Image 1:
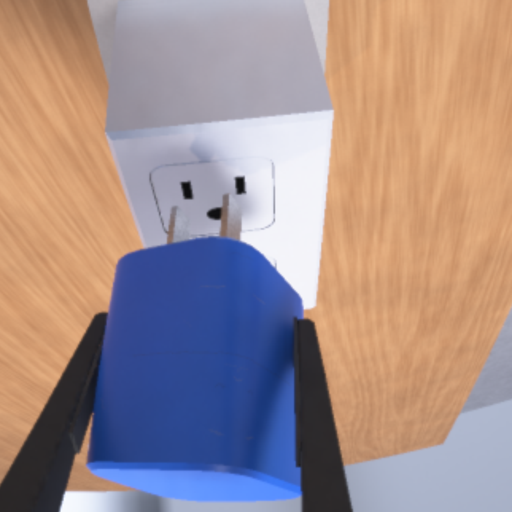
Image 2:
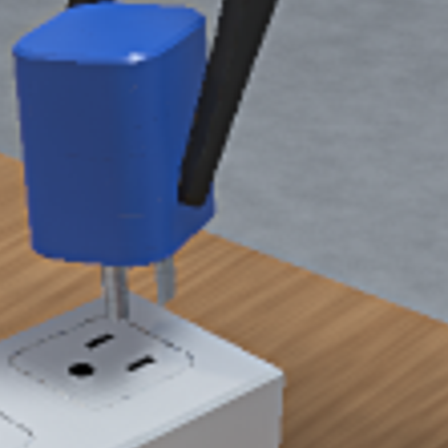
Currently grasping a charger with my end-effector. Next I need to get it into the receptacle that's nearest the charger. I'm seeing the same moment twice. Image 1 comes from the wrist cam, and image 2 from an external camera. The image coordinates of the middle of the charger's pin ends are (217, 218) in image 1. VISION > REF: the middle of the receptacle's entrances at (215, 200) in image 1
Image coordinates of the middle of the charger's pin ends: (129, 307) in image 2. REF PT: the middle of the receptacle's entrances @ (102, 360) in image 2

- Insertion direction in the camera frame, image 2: [-0.02, 0.83, 0.56]
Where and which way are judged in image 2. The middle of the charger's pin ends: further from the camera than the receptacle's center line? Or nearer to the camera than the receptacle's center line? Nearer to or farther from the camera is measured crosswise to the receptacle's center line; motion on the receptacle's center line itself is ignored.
Further
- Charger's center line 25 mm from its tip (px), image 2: (121, 194)
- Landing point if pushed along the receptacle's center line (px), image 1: (214, 182)
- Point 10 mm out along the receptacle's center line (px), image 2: (102, 318)
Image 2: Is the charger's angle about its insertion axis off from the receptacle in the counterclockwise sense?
Yes.
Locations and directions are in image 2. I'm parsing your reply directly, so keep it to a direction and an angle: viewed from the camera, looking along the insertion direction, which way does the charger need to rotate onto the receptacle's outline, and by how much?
clockwise 23°
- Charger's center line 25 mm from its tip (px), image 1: (210, 320)
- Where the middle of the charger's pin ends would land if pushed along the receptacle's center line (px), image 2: (128, 349)
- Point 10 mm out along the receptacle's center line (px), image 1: (218, 235)
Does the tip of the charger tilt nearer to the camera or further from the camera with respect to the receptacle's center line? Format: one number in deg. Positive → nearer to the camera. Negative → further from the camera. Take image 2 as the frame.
6
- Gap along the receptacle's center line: 10.2 mm
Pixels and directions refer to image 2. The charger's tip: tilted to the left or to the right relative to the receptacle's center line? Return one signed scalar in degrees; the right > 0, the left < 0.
5
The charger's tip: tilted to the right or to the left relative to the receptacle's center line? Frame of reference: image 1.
Right
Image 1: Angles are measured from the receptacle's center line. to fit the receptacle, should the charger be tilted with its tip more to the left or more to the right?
left
